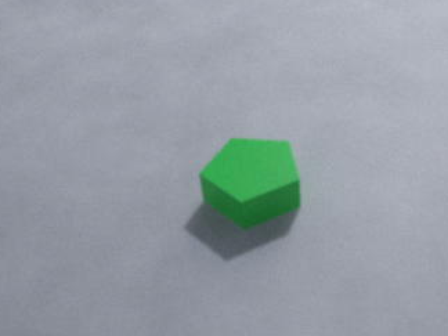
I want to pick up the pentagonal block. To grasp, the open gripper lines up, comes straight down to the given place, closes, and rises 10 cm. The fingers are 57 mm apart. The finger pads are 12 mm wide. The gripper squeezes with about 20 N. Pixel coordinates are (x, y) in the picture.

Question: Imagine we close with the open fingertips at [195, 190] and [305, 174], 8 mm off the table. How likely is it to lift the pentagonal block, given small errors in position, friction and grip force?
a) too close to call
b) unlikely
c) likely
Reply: c
